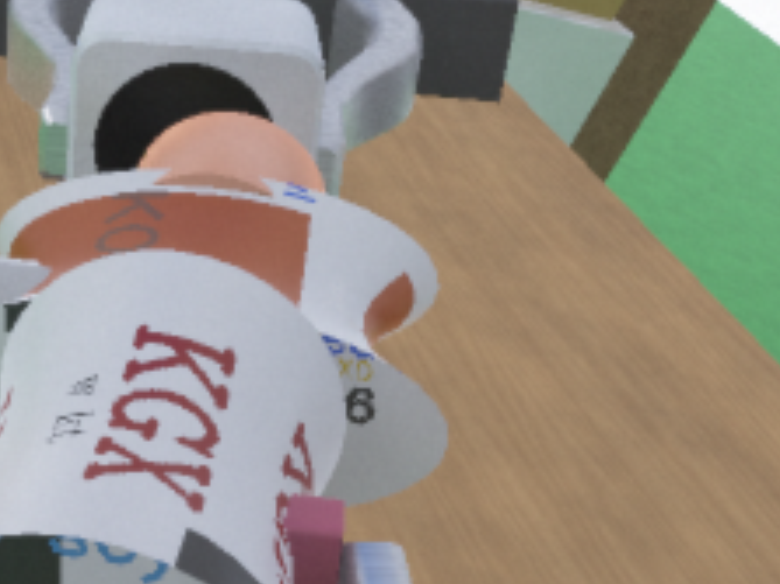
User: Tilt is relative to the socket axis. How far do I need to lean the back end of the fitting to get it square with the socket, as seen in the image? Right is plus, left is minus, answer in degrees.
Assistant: 6.4°
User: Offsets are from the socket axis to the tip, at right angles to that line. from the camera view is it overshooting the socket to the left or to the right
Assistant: to the right
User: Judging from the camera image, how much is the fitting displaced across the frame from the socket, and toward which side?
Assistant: 7.6 mm toward the right
